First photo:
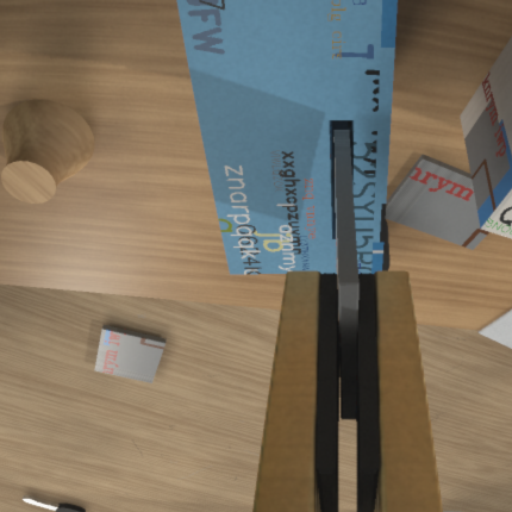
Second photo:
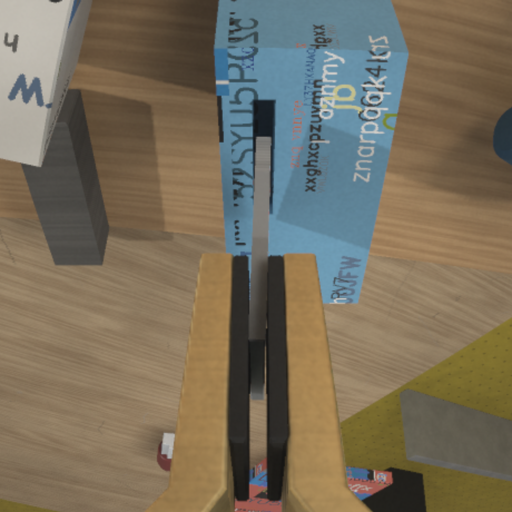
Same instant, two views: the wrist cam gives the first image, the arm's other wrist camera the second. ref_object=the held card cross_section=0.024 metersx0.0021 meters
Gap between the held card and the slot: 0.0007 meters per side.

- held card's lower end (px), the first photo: (342, 198)
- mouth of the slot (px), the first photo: (342, 184)
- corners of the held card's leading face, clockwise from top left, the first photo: (334, 129), (349, 129), (349, 258), (336, 258)
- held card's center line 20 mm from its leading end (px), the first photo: (346, 289)
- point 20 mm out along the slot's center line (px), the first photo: (341, 284)
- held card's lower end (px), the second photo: (263, 185)
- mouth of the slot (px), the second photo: (263, 161)
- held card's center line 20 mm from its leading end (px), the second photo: (259, 296)
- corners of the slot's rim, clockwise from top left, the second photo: (252, 99), (275, 99), (272, 214), (253, 214)
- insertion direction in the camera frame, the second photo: [0.00, -0.84, 0.55]
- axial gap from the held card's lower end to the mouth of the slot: 4 mm
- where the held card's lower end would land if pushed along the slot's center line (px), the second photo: (263, 166)
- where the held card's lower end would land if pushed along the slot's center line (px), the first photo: (342, 178)
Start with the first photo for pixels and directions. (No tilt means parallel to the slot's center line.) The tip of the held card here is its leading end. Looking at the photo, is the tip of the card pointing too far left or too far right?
It's pointing too far left.
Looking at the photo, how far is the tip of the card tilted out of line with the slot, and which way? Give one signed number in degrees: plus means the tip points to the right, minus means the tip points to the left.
-2°
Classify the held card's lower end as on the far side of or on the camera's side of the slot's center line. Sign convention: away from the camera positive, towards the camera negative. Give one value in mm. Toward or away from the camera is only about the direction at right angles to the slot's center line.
-1
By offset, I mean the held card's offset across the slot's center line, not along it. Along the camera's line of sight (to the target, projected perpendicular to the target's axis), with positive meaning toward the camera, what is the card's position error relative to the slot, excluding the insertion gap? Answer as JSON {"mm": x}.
{"mm": 1}
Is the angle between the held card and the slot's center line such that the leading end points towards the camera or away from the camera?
away
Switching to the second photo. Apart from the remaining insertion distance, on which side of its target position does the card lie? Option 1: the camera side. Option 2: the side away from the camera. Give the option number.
2
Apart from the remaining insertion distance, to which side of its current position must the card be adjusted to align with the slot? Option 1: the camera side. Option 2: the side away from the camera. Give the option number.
1
